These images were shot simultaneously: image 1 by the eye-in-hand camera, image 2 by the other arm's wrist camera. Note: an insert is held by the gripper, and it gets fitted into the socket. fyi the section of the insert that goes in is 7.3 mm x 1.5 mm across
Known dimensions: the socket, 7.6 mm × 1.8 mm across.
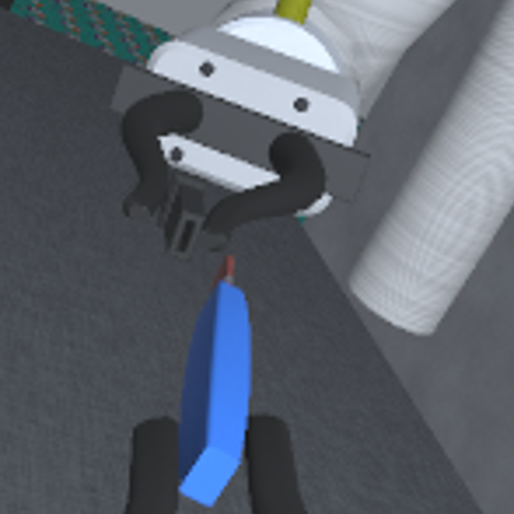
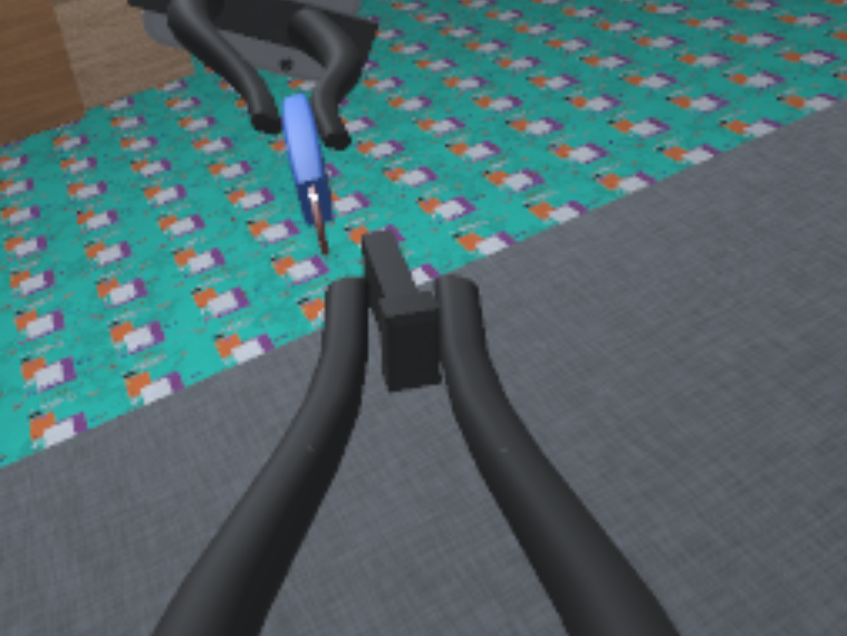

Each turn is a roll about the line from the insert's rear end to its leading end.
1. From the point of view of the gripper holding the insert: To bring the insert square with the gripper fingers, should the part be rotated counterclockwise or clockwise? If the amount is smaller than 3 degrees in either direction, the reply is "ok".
Counterclockwise
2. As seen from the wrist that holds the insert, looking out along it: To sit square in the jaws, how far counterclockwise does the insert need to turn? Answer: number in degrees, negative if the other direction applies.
+30
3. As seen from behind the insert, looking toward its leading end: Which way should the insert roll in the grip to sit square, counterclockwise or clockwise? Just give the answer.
Counterclockwise
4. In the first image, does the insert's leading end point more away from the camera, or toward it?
Away
